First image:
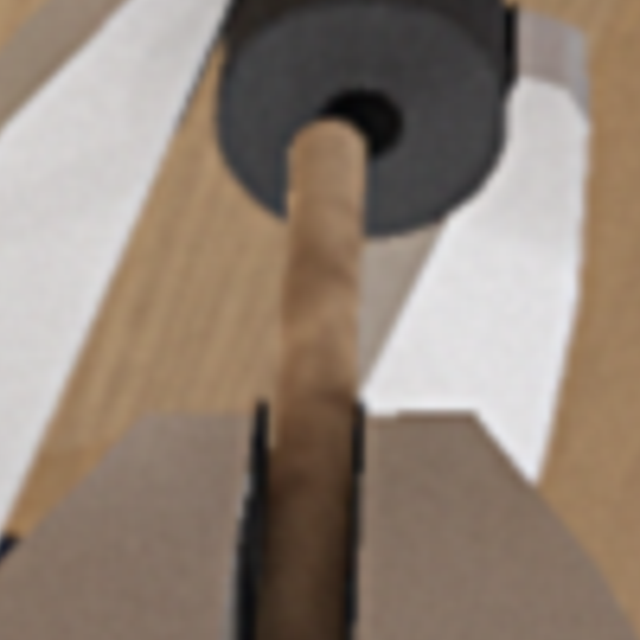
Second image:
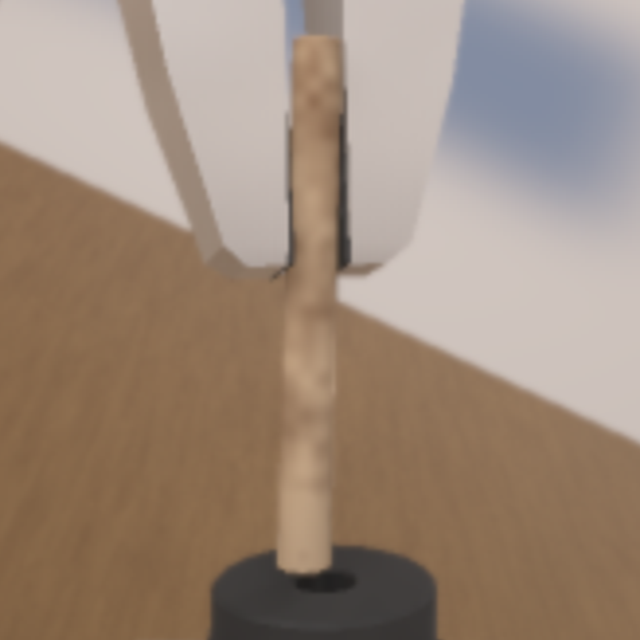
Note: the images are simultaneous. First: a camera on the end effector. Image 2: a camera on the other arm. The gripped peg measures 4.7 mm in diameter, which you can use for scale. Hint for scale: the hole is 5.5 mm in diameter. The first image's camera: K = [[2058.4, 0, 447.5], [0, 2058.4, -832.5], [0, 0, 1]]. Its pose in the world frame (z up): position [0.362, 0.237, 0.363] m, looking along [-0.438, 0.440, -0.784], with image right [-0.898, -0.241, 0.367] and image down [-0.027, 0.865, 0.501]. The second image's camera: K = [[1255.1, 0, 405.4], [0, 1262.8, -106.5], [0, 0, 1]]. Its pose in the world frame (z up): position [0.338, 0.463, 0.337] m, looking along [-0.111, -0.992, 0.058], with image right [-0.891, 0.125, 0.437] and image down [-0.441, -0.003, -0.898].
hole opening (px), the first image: (361, 125)
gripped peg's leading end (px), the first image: (328, 148)
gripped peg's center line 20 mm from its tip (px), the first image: (315, 406)
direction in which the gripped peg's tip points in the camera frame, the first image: [-0.02, -0.26, 0.96]
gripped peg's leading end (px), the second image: (303, 567)
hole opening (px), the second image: (324, 580)
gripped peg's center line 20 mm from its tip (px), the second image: (310, 324)
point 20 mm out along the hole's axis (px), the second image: (329, 339)
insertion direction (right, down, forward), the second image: [-0.01, 0.98, -0.18]
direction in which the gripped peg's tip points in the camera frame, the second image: [-0.01, 0.98, -0.21]
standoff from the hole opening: 1.4 mm
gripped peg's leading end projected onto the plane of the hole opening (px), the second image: (303, 585)
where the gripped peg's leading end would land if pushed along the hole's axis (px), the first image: (329, 132)

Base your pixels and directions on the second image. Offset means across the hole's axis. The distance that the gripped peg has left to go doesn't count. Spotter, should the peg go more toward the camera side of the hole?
No

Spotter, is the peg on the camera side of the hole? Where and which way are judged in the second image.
Yes

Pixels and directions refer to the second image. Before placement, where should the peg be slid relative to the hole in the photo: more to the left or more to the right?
It should be slid more to the right.

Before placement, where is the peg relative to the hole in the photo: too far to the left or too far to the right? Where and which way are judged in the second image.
It's too far to the left.

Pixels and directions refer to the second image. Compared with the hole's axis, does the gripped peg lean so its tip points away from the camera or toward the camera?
toward

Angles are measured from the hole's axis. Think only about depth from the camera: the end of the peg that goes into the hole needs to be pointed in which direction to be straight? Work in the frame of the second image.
Away from the camera

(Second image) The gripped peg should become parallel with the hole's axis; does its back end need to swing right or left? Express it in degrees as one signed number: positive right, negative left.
0

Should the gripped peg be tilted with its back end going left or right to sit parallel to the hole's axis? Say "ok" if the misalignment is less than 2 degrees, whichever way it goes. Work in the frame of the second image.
ok

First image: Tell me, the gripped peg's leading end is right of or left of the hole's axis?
left
